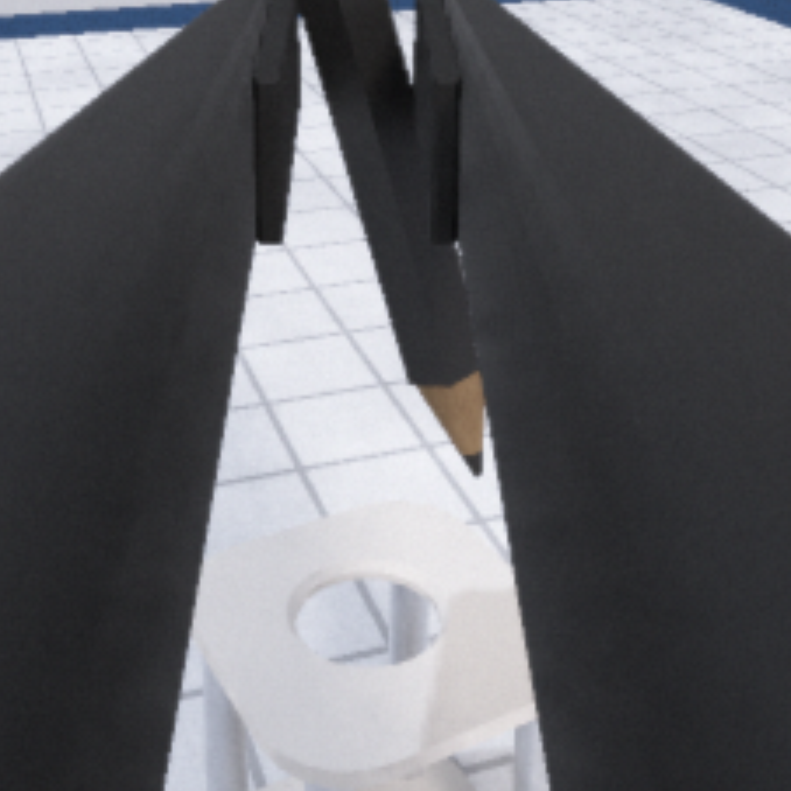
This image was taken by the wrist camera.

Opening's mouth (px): (368, 609)
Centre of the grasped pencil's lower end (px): (478, 474)

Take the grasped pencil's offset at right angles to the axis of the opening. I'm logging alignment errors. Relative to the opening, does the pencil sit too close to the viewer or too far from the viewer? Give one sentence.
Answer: It sits too far from the viewer.

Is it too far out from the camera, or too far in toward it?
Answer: Too far out from the camera, 1.1 mm.
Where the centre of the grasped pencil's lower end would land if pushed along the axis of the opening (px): (474, 607)
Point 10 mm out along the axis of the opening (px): (368, 529)

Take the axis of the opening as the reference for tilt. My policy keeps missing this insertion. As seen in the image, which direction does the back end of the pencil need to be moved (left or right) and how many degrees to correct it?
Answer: Right, 15 degrees
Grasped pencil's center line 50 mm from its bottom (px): (353, 36)
